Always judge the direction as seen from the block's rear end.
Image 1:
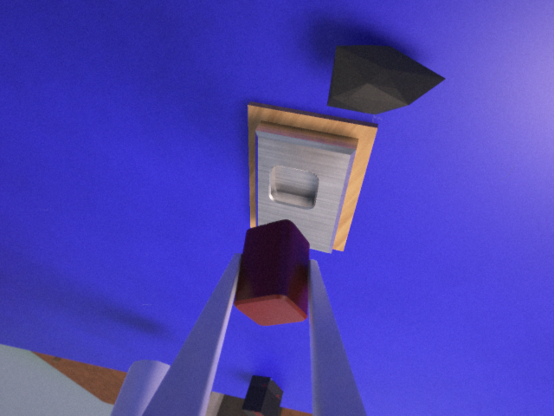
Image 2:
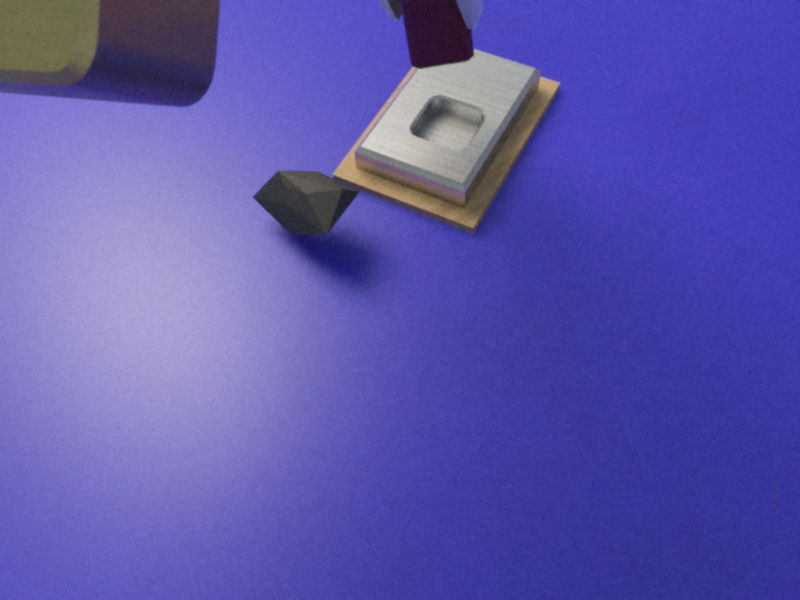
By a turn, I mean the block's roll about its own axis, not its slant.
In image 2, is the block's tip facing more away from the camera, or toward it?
Away
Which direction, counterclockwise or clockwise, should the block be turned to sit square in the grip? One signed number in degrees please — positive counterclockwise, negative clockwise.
-31
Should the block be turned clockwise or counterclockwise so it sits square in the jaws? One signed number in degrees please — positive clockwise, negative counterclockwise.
31
